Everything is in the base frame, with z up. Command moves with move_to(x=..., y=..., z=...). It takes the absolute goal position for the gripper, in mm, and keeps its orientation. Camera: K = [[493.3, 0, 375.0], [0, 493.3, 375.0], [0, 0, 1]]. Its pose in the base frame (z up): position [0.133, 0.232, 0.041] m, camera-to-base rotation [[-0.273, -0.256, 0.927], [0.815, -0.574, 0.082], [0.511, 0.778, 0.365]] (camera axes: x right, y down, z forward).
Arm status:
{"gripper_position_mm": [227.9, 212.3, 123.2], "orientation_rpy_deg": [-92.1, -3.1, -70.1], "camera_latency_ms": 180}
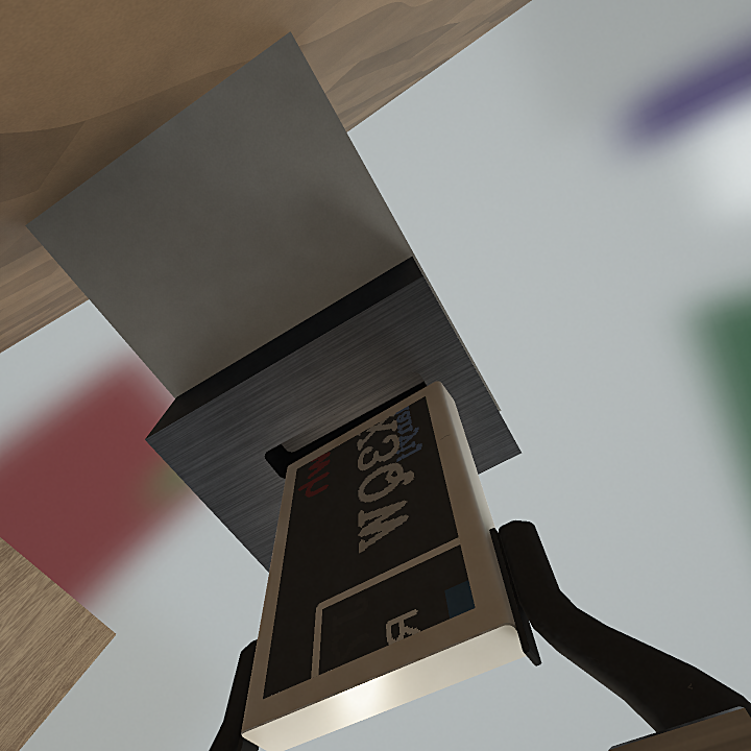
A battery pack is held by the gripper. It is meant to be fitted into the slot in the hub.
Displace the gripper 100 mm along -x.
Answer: move_to(x=127.9, y=212.3, z=123.2)
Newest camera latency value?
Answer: 180 ms
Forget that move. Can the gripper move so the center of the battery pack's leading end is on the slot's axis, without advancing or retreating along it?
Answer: move_to(x=230.0, y=205.3, z=121.0)
